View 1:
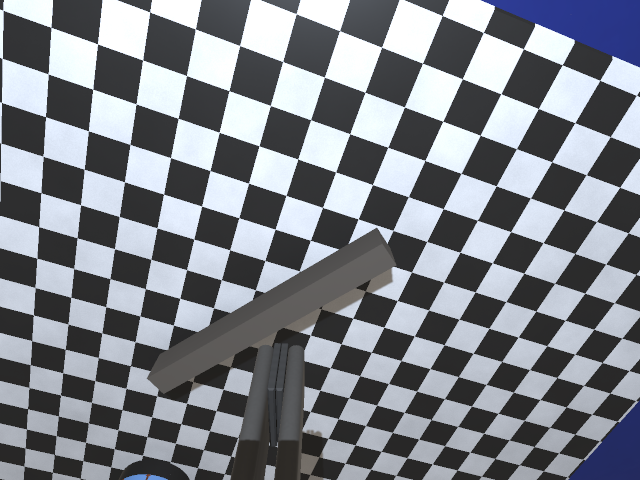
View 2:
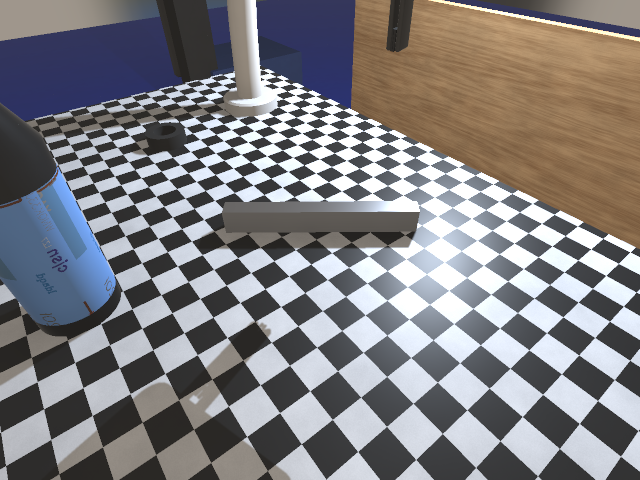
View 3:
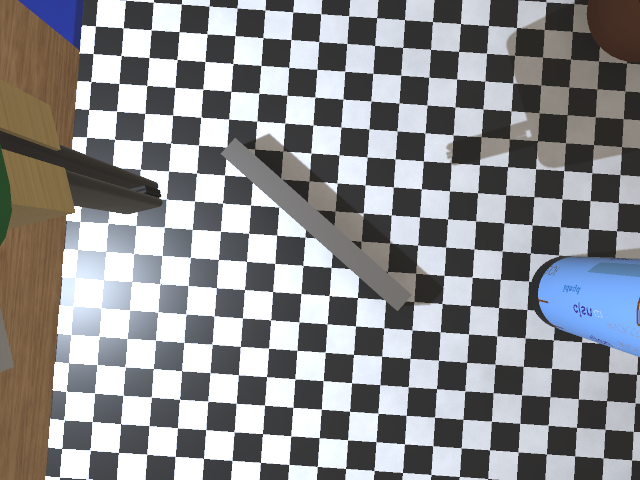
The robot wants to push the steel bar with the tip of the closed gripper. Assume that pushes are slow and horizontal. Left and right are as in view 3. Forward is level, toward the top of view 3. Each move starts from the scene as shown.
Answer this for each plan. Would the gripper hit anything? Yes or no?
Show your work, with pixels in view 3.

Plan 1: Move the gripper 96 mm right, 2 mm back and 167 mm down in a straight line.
Path of the gripper's tip: (141, 198) to (322, 221)
Height above the table: 165 mm to -1 mm
After 161 mm, a finger hits the steel bar at (295, 220).
Answer: Yes

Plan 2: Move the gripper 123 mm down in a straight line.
Path of the gripper's tip: (141, 198) to (206, 215)
Height above the table: 165 mm to 42 mm
Nothing is in the way.
Answer: No

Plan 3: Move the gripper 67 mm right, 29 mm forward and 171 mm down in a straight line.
Path of the gripper's tip: (141, 198) to (291, 188)
Height above the table: 165 mm to -6 mm
After 151 mm, a finger hits the steel bar at (263, 191).
Answer: Yes
